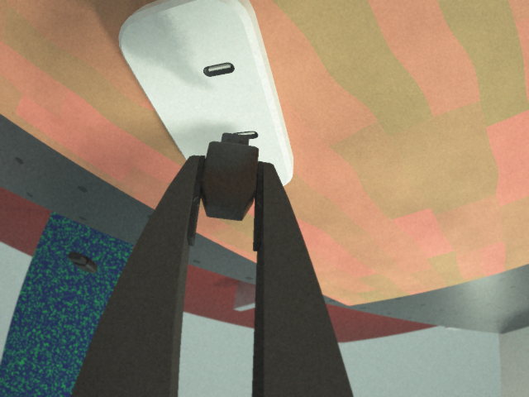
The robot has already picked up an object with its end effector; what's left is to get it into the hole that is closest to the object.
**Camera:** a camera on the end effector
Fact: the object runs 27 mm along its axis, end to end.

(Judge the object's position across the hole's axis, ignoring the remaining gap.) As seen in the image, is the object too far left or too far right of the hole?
Too far left
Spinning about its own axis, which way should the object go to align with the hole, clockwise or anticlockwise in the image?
It should go anticlockwise.
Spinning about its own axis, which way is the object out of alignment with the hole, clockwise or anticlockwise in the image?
It's out clockwise.
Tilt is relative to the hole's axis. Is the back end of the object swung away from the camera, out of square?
No
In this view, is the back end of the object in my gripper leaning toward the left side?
No
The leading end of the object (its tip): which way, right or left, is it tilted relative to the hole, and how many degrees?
Left, 3.7°
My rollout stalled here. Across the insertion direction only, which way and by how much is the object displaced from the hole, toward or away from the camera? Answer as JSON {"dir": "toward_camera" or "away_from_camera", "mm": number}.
{"dir": "toward_camera", "mm": 7.5}
